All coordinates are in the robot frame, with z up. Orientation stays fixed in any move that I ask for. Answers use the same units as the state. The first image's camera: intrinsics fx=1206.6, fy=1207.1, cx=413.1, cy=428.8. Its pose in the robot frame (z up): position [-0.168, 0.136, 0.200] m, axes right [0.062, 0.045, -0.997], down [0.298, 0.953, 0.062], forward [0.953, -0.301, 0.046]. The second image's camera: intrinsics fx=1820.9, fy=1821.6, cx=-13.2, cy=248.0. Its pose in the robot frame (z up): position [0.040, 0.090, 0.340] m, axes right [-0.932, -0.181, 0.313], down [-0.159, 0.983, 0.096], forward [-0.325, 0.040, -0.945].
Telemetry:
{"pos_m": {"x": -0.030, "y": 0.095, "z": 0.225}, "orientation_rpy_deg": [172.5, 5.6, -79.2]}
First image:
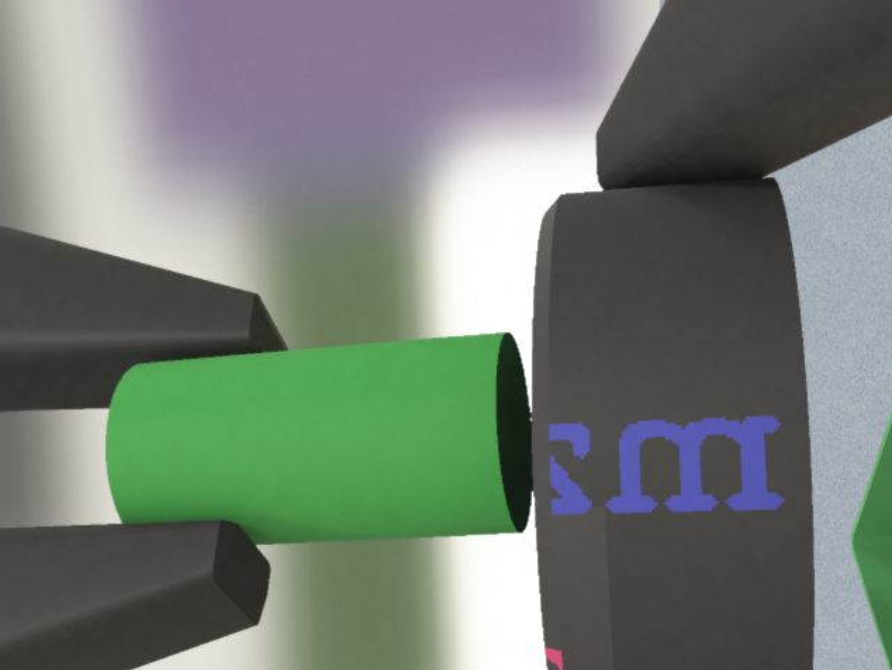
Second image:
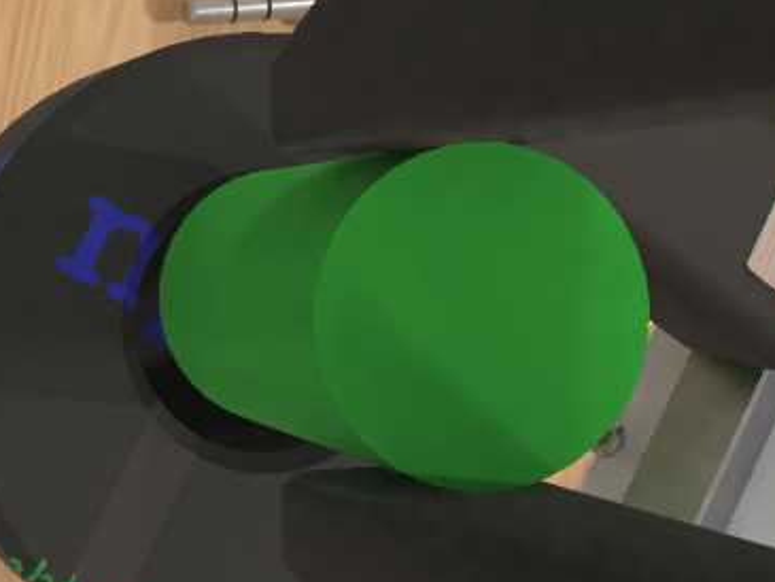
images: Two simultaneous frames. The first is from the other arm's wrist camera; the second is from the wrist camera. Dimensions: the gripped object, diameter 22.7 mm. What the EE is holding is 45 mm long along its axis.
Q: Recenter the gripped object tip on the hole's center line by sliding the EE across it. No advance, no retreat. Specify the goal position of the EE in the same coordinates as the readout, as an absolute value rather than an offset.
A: {"x": -0.031, "y": 0.097, "z": 0.225}
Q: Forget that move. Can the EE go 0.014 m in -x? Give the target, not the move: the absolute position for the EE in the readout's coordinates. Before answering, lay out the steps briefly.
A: Now at {"x": -0.030, "y": 0.095, "z": 0.225}
Move by {"x": -0.014, "y": 0.000, "z": 0.000}
x: -0.030 - 0.014 = -0.044
y: 0.095 + 0.000 = 0.095
z: 0.225 + 0.000 = 0.225
Answer: {"x": -0.044, "y": 0.095, "z": 0.225}
